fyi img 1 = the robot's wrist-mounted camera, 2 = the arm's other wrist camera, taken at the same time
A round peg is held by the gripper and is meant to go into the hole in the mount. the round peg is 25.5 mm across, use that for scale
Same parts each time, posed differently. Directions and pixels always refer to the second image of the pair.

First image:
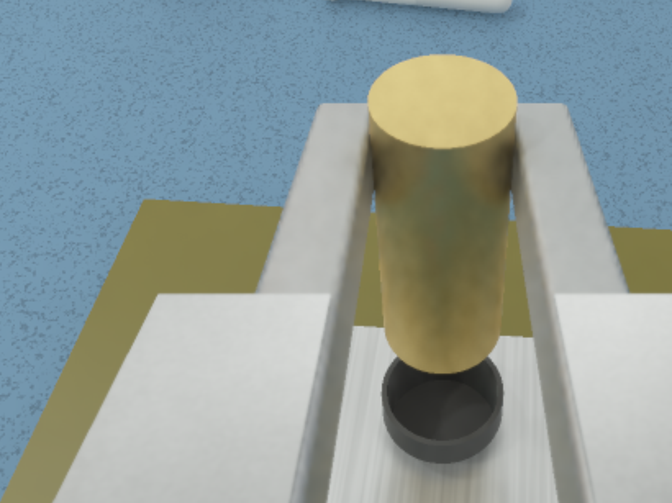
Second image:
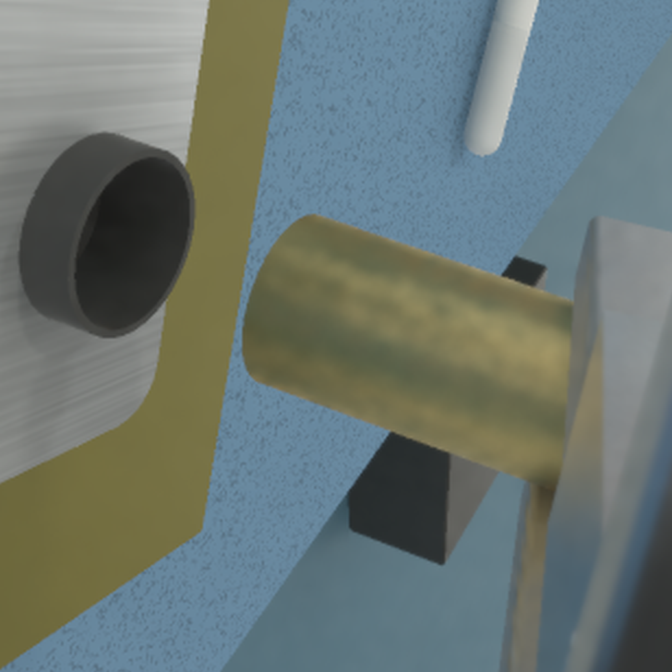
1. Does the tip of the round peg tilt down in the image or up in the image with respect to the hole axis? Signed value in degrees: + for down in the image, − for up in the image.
0

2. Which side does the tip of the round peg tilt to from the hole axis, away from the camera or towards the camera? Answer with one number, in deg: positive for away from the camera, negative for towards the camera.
0

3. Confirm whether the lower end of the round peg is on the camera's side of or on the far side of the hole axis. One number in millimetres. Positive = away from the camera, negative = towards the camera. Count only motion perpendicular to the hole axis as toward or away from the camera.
0.0
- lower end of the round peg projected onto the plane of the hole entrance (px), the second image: [136, 244]
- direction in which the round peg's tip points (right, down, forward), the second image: [-0.93, -0.32, 0.16]

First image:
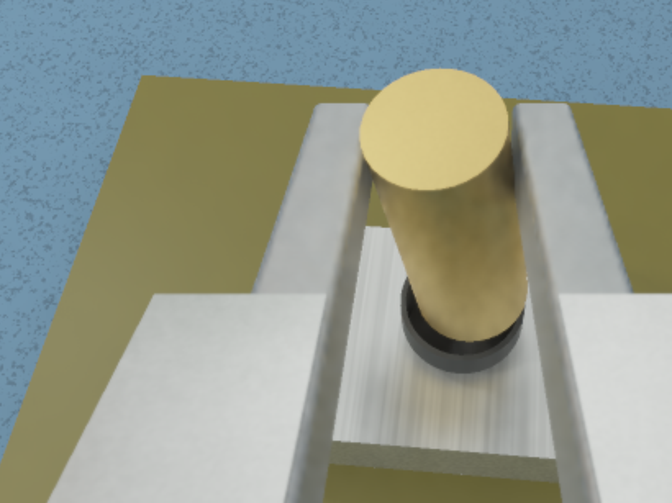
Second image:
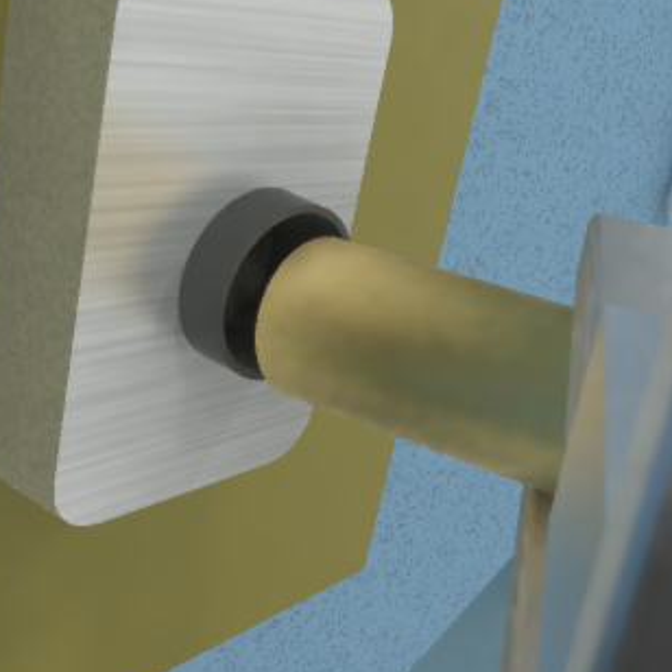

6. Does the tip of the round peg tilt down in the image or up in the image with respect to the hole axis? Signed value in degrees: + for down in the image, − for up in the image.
7

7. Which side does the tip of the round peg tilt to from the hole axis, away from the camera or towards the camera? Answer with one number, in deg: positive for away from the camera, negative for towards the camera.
4

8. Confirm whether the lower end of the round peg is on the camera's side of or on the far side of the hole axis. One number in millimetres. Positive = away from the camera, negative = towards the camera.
1.5
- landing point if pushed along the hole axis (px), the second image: [289, 304]
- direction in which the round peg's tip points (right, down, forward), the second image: [-0.87, -0.27, 0.41]

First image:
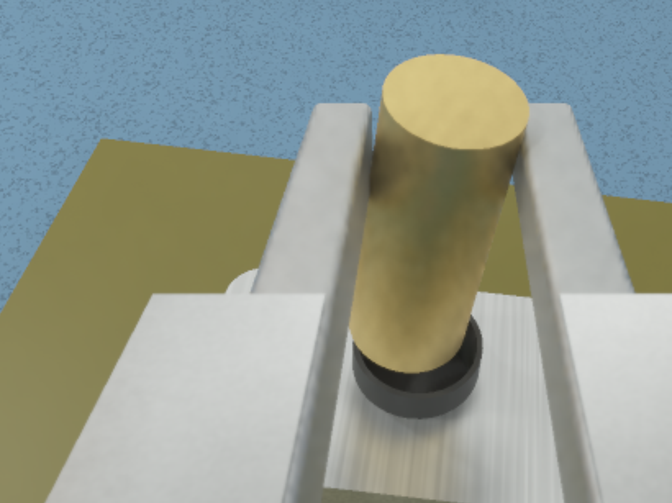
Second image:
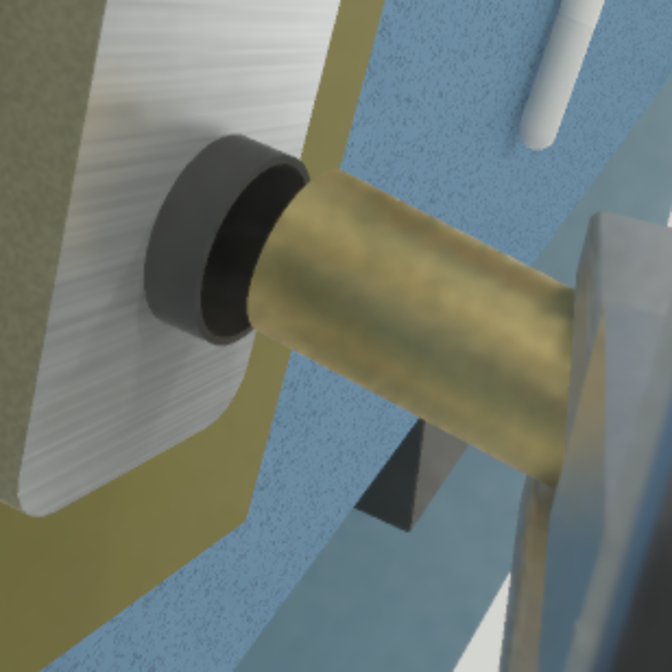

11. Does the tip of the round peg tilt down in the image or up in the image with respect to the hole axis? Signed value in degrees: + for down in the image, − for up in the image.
-4

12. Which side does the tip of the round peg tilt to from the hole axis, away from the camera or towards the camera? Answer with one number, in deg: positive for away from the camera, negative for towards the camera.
-2

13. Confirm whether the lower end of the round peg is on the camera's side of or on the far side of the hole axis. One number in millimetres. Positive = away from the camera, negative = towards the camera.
-1.2
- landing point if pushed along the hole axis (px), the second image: [261, 233]
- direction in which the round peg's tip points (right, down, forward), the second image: [-0.88, -0.46, 0.09]

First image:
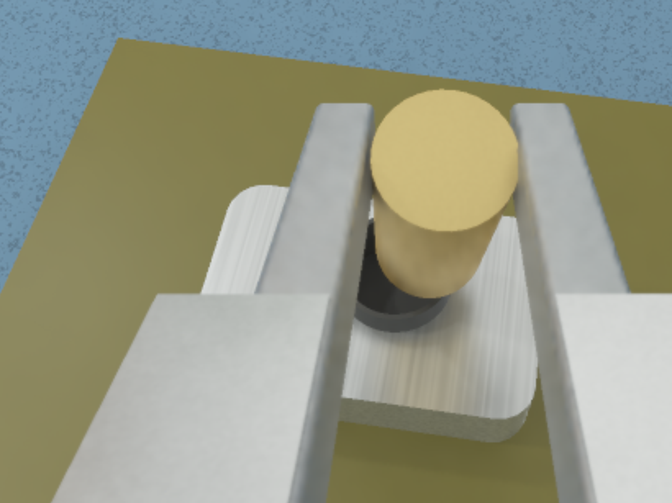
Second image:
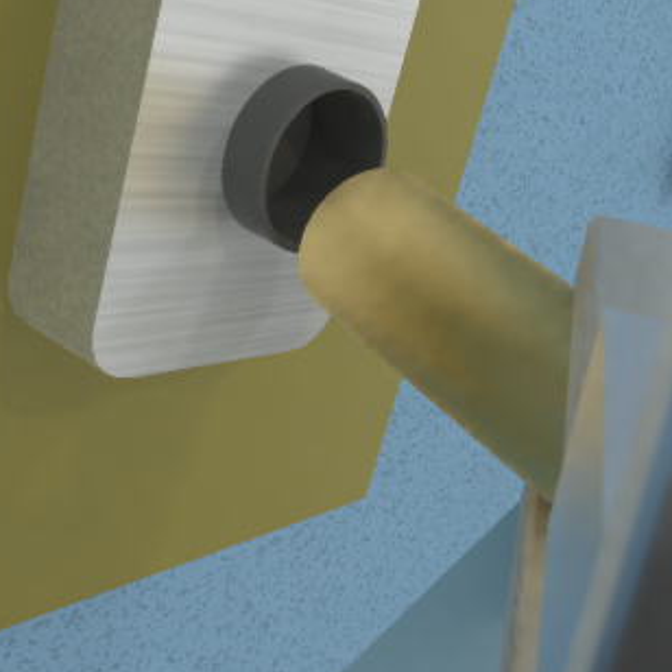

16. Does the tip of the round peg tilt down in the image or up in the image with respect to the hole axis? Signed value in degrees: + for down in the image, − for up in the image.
-7

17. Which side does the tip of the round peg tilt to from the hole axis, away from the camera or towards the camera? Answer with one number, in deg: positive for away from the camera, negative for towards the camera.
12

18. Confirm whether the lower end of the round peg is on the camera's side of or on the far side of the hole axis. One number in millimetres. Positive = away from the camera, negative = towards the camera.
3.4
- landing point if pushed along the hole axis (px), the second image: [318, 217]
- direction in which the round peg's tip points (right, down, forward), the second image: [-0.68, -0.50, 0.54]
